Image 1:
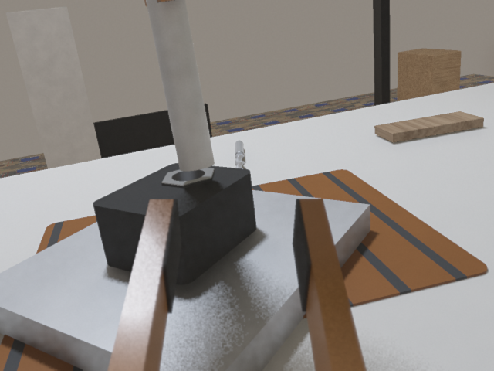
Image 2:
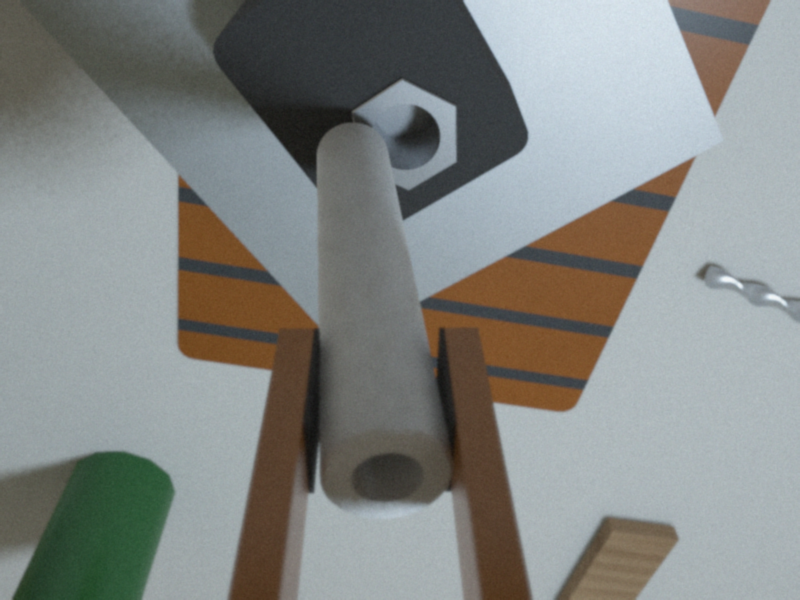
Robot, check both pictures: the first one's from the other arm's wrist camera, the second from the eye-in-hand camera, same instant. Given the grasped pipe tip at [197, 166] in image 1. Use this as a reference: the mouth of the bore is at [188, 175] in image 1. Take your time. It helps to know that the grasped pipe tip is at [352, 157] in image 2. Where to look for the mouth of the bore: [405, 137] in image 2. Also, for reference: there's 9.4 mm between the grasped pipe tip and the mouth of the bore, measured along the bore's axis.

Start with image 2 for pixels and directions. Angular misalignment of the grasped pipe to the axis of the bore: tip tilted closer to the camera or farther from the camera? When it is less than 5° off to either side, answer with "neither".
neither
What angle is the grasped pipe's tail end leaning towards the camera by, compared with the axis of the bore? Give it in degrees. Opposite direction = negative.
1
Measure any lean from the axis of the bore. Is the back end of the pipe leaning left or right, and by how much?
Right, 6°
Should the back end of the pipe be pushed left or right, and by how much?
Left, 6°
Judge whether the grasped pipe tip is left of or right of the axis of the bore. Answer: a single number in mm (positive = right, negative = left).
-15.4
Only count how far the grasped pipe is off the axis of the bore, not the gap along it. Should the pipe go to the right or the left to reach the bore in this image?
The right
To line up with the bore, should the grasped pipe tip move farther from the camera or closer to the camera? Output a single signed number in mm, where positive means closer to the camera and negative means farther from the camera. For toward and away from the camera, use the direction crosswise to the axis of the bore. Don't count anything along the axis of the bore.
3.1
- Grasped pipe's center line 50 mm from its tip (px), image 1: [181, 80]
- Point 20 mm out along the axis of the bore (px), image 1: [183, 144]
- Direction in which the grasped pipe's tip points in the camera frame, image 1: [0.15, 0.95, 0.27]
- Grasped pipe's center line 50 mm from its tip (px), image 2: [362, 243]
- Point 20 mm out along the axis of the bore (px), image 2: [406, 166]
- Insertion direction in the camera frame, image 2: [0.00, -0.60, 0.80]
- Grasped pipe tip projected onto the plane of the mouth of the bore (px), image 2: [354, 144]
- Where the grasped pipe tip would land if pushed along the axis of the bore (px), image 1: [199, 181]
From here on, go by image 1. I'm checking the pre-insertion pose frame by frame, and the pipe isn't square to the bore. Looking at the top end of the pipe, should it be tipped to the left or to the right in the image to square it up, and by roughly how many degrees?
To the right, about 2°
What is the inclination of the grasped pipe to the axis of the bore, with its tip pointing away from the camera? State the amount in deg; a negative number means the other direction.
-5
